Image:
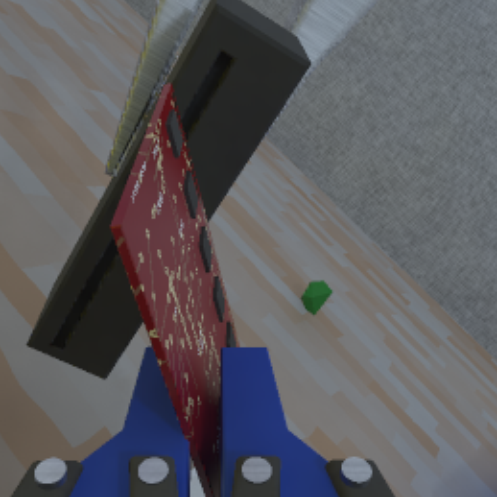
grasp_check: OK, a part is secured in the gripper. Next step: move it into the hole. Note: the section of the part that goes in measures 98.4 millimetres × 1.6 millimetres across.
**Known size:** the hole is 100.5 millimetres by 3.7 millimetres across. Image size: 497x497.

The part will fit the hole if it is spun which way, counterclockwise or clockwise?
clockwise
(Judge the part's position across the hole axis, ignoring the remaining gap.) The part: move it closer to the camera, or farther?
Closer
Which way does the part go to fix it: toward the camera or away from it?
Toward the camera, 3.8 mm.
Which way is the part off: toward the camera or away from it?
Away from the camera, 3.8 mm.
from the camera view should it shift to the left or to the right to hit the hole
to the left
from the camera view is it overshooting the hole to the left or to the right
to the right
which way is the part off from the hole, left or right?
right
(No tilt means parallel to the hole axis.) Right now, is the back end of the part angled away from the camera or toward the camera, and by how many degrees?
Away from the camera, 2.7 degrees
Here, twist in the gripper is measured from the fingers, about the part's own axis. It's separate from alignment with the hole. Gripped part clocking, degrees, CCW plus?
+13.5°
